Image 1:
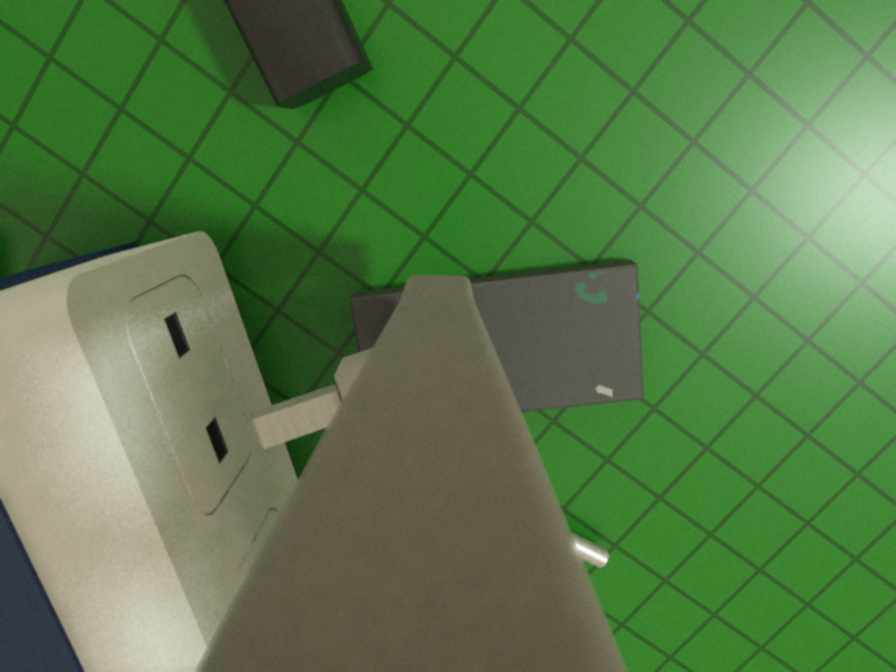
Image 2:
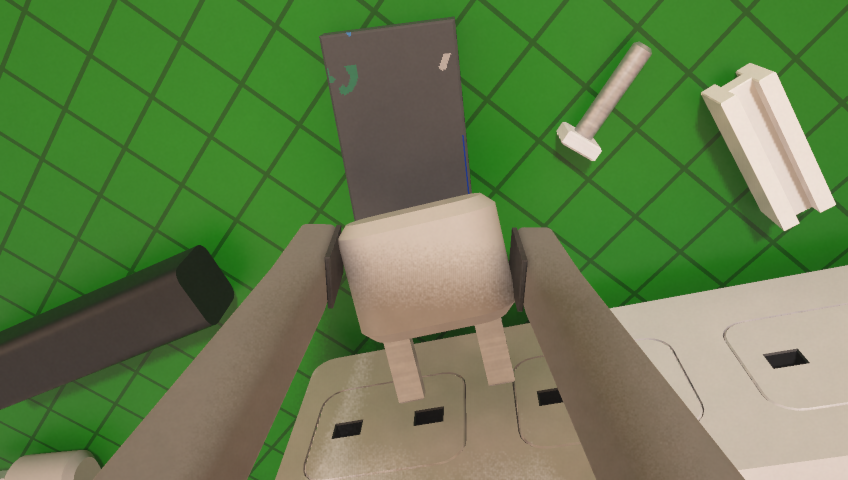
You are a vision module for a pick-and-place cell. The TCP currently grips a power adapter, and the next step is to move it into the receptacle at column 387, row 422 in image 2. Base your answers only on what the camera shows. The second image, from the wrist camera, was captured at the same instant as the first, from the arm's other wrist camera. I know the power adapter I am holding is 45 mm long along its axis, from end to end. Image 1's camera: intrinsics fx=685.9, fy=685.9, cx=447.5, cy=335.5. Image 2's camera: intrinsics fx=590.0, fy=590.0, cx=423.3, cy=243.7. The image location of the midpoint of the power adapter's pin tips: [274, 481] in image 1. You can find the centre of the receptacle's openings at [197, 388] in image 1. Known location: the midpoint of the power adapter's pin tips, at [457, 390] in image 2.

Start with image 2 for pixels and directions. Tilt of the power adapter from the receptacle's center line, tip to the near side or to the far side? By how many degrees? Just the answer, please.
Near side, 16°
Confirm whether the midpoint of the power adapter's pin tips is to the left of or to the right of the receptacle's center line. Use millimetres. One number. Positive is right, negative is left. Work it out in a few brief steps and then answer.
Tip at [457, 390], receptacle at [387, 422]
Gap along the axis ≈ 9.5 mm
Pushed straight in, it lands at [465, 419]
Its miss has a component of 74.9 px right
Scale that way ≈ 3.96 px/mm
Offset = 74.9 / 3.96 = 18.9 mm
Final answer: 18.9
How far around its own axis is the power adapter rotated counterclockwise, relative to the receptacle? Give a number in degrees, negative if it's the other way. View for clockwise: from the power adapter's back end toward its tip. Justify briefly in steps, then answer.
Across its tip, its midline runs from [400, 401] to [514, 378]
Matched to the receptacle, that would run from [400, 400] to [515, 380]
So it's rolled about 3° counterclockwise
Final answer: 3
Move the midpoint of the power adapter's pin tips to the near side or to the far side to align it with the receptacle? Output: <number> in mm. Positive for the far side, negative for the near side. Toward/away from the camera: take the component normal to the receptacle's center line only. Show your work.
Image 2: tip at [457, 390], receptacle at [387, 422]
Image 1: tip at [274, 481], receptacle at [197, 388]
Let g be the gap along the axis, d the offset away from image 2's camera, and s the offset to the right in image 2
s ≈ 18.9 mm
In image 2 it looks 0.8 mm out along the axis: 0.77 g + 0.63 d - 0.05 s = 0.8
In image 1 it looks 20.9 mm across the axis (down is positive): -0.51 d + 0.86 s = 20.9
Solving: g = 9.7 mm, d = -9.1 mm
Final answer: 9.1
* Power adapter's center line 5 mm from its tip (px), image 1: [299, 472]
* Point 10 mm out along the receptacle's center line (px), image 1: [247, 376]
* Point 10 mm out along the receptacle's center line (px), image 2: [376, 392]
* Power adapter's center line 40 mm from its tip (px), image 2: [418, 230]
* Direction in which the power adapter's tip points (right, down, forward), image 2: [0.23, 0.96, 0.14]
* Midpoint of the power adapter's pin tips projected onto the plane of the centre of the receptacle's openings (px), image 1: [228, 492]
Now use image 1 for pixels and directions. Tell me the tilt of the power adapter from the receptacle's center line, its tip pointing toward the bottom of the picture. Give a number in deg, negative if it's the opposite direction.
6
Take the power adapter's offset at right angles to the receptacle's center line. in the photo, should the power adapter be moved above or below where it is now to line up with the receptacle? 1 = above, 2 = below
1
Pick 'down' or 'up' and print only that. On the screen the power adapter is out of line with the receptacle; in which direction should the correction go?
up
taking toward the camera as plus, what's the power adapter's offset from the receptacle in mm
-3.5 mm
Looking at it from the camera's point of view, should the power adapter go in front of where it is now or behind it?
front
